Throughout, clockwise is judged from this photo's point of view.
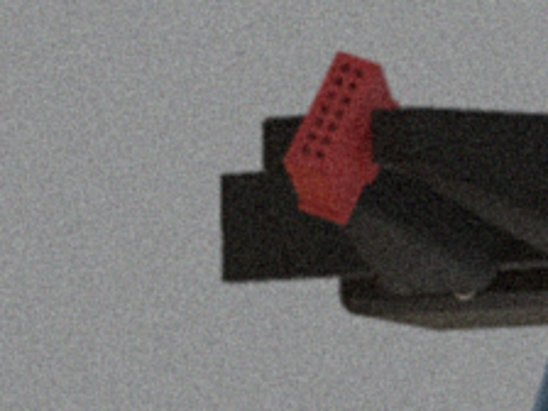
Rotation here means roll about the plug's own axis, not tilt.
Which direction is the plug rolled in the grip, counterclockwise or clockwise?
Clockwise
